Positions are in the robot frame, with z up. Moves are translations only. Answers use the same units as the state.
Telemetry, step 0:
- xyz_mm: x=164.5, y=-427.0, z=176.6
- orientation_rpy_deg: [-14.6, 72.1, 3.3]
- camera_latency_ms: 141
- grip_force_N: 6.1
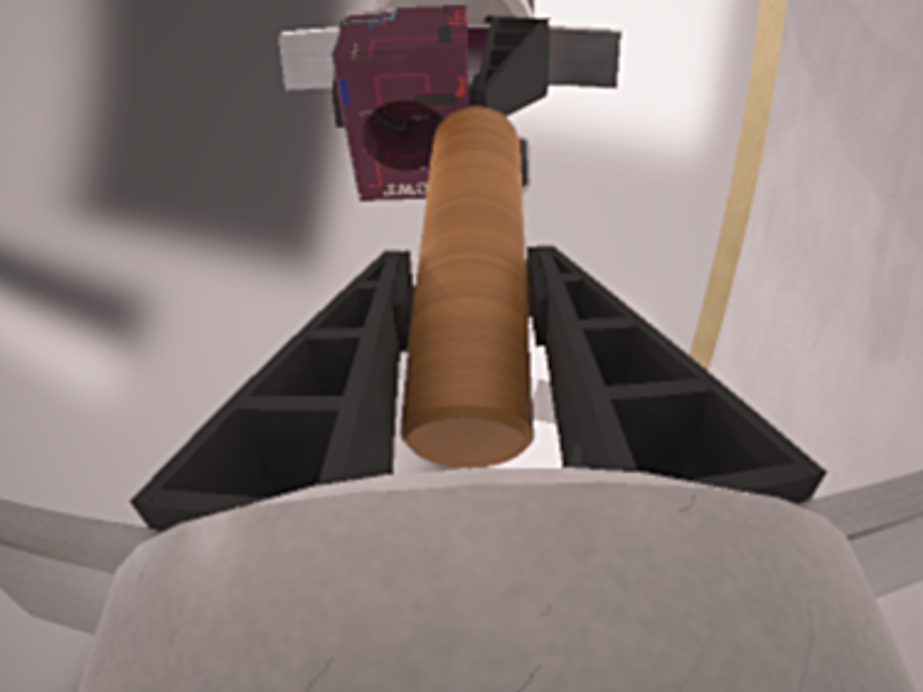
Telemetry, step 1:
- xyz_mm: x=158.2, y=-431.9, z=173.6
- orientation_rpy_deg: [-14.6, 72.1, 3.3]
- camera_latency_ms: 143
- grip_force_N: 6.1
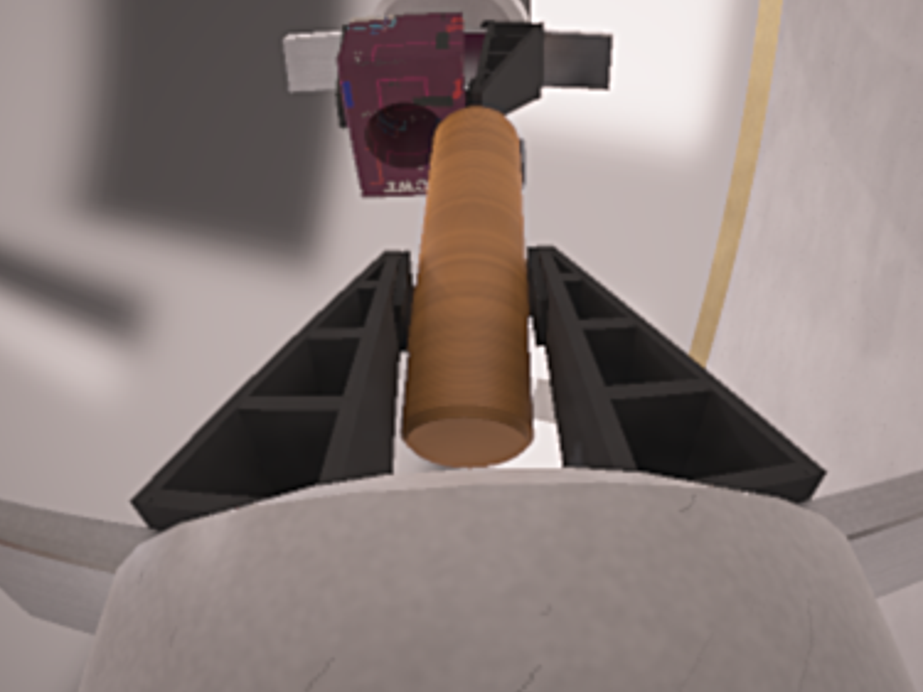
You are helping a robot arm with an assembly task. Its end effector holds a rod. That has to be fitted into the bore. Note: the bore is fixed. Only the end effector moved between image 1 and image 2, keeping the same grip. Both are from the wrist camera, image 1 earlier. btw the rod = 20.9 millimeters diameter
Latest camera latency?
143 ms
